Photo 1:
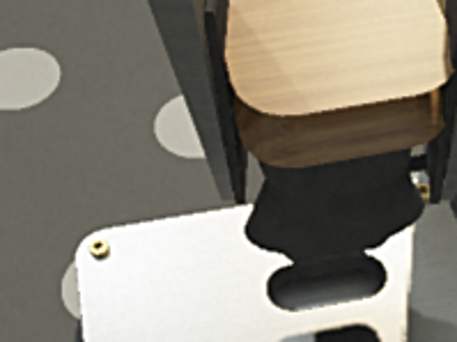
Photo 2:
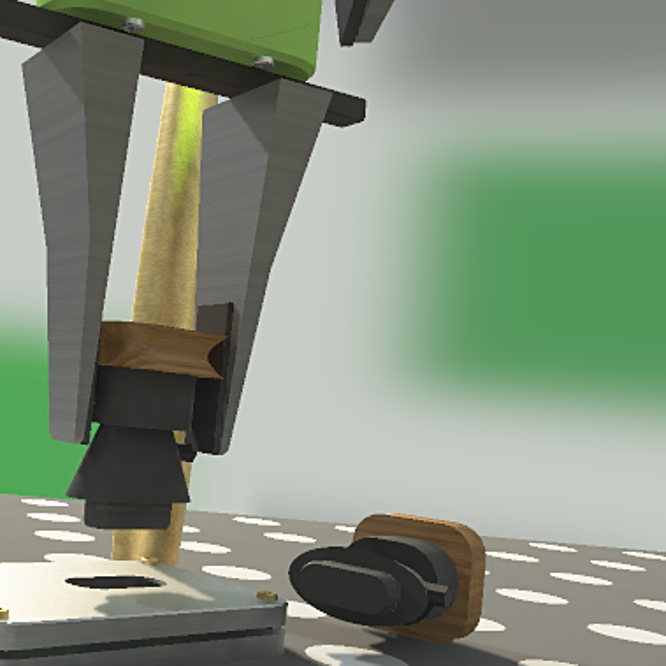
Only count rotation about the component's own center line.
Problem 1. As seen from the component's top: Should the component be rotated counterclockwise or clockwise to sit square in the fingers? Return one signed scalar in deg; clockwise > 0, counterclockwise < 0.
13

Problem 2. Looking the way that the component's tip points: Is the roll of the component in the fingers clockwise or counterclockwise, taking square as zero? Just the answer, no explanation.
Counterclockwise

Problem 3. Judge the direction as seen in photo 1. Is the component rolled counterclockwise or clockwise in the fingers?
Counterclockwise
